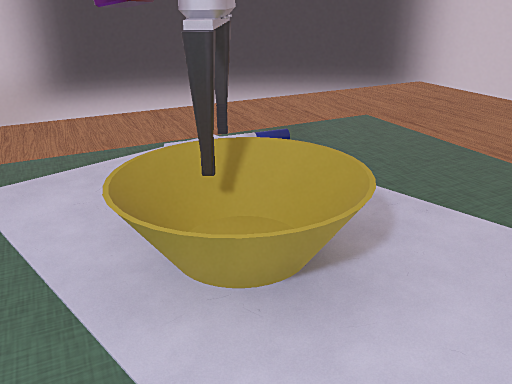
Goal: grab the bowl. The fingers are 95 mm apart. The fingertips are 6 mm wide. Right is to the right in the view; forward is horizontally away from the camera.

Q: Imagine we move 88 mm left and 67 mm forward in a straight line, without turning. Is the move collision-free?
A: No.
